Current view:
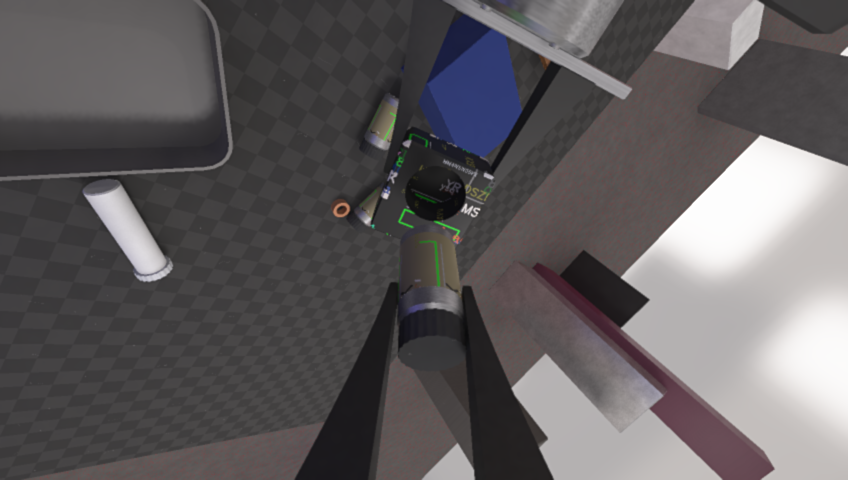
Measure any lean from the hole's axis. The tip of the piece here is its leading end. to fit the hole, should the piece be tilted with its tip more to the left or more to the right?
right

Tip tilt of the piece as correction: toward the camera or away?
As correction, the tip should be tilted 8.3° away from the camera.

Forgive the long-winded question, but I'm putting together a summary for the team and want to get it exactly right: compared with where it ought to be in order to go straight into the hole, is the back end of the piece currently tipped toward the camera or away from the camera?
Away

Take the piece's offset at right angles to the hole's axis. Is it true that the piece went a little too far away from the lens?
Yes

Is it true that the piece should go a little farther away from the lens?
No

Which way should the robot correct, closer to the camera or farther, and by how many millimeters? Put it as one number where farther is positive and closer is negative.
-14.9 mm

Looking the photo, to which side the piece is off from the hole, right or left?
Left

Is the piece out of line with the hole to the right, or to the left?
left
